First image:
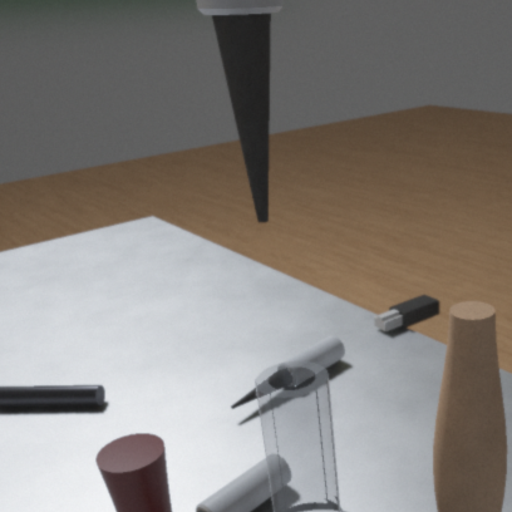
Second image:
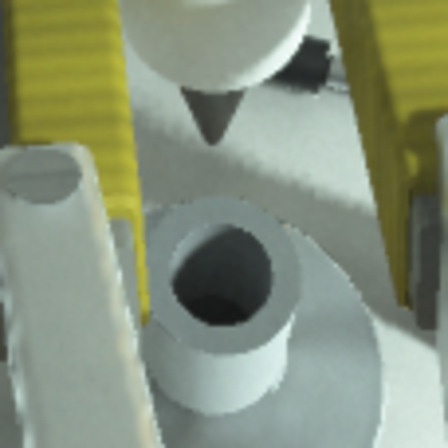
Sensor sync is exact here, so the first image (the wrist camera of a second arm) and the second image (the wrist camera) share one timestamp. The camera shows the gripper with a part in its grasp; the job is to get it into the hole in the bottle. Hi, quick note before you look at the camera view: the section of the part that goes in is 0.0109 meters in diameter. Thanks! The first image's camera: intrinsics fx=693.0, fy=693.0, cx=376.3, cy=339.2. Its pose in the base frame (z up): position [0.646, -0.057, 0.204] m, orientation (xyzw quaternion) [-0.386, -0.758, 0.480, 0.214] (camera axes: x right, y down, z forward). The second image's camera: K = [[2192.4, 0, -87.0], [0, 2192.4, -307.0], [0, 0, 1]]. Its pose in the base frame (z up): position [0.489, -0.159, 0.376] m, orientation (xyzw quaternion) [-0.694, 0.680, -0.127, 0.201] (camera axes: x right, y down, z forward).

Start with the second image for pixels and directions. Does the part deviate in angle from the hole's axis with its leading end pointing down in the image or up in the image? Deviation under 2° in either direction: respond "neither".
neither

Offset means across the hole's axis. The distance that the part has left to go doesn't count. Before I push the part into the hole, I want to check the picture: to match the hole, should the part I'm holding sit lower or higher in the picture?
lower

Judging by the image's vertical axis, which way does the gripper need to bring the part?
Down

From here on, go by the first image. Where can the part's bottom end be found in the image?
(263, 221)

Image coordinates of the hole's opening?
(291, 378)

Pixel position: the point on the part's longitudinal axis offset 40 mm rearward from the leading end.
(241, 13)

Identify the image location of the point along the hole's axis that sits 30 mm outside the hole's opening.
(278, 263)

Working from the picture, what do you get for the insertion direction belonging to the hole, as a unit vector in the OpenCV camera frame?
[0.05, 0.89, 0.45]

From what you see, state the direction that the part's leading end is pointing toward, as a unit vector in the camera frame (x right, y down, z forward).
[0.03, 0.89, 0.46]

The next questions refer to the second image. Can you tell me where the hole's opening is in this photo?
(221, 274)

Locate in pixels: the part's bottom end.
(212, 134)

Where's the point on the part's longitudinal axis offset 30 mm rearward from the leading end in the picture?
(212, 40)

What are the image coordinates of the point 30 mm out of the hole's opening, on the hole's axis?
(229, 211)

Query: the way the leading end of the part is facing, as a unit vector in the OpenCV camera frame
[0.12, 0.45, 0.89]

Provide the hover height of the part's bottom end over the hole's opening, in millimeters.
41 mm

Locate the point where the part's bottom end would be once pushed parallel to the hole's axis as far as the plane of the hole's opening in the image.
(203, 231)

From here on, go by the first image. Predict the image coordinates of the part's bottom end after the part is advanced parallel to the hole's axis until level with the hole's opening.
(283, 388)
